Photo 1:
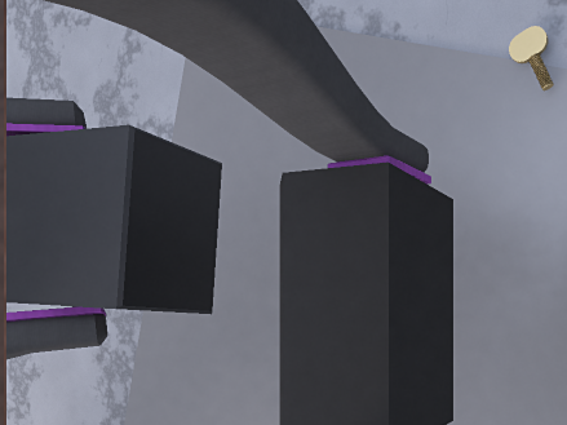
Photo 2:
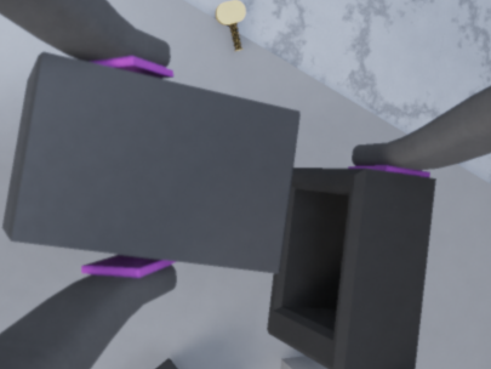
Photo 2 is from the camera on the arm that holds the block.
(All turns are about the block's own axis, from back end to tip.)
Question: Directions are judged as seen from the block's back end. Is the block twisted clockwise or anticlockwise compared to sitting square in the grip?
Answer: Anticlockwise
